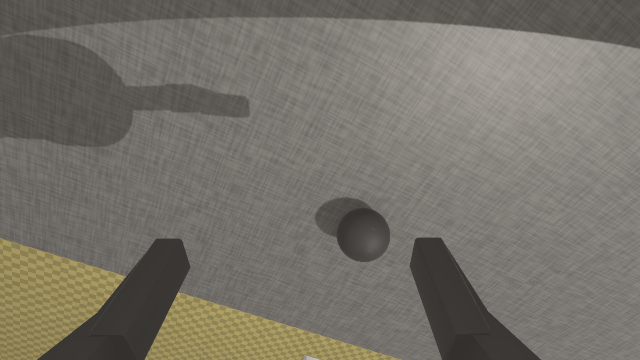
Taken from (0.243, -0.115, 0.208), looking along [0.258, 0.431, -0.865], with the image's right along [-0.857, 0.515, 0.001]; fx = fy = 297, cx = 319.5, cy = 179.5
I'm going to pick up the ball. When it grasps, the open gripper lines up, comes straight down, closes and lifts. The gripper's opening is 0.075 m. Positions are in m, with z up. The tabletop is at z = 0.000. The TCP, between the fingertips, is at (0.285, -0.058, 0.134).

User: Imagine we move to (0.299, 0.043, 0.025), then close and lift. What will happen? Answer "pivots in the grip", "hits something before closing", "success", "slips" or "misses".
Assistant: success

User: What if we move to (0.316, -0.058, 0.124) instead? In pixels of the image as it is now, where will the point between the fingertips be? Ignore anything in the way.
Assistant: (234, 265)

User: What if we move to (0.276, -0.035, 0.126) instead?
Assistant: (353, 265)

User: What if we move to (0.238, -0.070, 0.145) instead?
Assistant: (434, 179)

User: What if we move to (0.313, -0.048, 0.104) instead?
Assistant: (264, 243)

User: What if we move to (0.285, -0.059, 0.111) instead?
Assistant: (301, 210)

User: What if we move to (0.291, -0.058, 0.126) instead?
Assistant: (286, 243)

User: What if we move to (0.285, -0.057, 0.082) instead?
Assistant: (306, 177)

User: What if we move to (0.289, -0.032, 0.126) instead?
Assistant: (326, 282)
